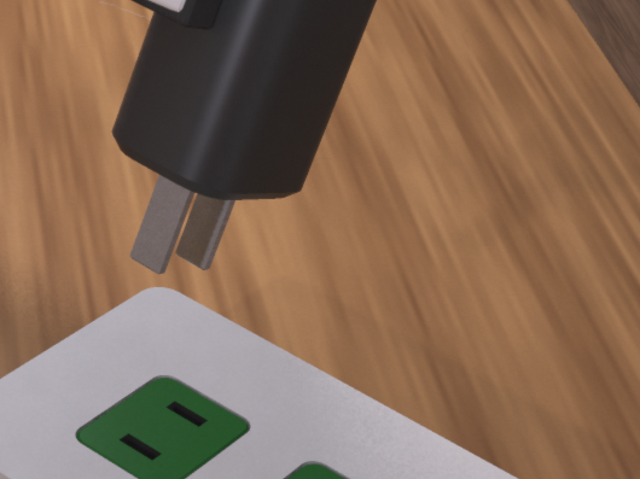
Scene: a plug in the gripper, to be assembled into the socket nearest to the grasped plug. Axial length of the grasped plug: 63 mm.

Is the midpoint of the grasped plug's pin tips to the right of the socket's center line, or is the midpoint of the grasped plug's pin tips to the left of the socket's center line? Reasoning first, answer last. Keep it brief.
Tip at (169, 264), socket at (163, 430)
Gap along the axis ≈ 32.2 mm
Pushed straight in, it lands at (148, 418)
Its miss has a component of 16.6 px to the left
Scale that way ≈ 5.85 px/mm
Offset = 16.6 / 5.85 = 2.8 mm
=> left
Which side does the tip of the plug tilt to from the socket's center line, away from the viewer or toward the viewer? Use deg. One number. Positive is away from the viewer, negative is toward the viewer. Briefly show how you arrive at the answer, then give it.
If it were straight, the plug would be seen about 56° from end-on
It's seen about 73° from end-on
Its tail end leans 73 - 56 = 17° away from the viewer, so its tip points toward the viewer
=> -17
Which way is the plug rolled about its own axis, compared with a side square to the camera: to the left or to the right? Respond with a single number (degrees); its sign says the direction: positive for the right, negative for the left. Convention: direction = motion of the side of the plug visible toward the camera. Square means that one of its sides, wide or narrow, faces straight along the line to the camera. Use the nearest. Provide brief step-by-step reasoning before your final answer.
Across its tip, its midline runs from (154, 255) to (184, 273)
Square to the camera, that would run from (151, 257) to (187, 271)
So it's rolled about 31° to the left
=> -31
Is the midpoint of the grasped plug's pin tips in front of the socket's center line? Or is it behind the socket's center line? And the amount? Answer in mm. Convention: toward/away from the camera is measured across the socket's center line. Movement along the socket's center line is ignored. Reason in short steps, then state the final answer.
Tip at (169, 264), socket at (163, 430)
Gap along the axis ≈ 32.2 mm
Pushed straight in, it lands at (148, 418)
Its miss has a component of 9.0 px away from the viewer
Scale that way ≈ 3.68 px/mm
Offset = 9.0 / 3.68 = 2.4 mm
=> behind, 2.4 mm
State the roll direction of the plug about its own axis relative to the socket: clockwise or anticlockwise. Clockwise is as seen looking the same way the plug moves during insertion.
clockwise
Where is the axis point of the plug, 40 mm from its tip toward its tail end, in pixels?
(257, 29)
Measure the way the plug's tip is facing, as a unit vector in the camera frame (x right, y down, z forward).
[-0.33, 0.88, 0.34]
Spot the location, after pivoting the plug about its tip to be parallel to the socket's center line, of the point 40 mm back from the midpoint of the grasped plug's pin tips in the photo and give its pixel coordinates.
(199, 40)
